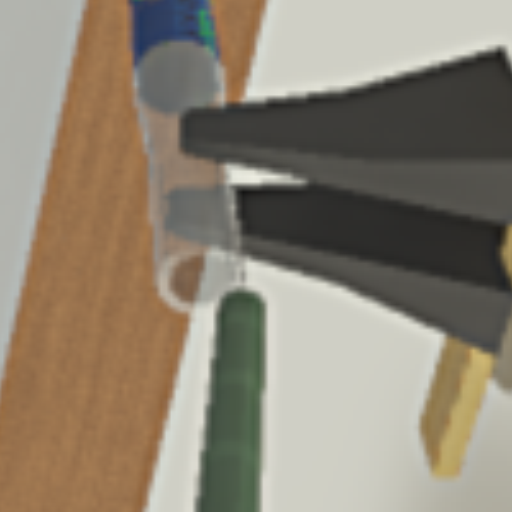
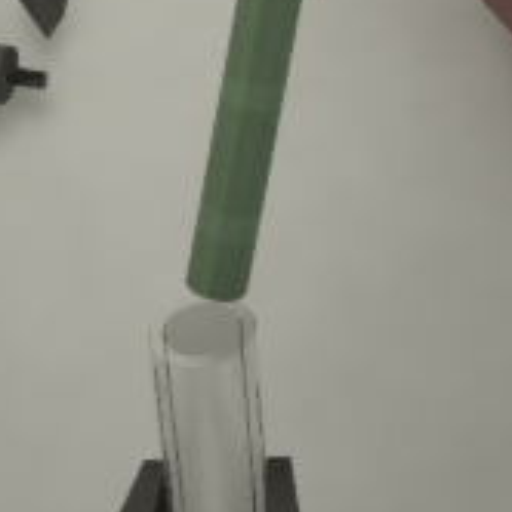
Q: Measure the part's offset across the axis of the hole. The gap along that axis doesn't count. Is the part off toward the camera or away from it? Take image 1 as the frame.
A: toward
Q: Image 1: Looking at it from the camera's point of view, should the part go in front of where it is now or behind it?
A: behind
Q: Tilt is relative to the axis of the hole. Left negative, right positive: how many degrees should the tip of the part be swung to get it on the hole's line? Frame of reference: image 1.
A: -6°
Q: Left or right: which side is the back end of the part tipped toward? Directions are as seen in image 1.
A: Left
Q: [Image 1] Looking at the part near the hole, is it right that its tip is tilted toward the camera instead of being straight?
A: No
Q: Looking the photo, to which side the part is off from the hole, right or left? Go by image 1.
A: Right
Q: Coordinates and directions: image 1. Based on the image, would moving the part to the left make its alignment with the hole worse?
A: No
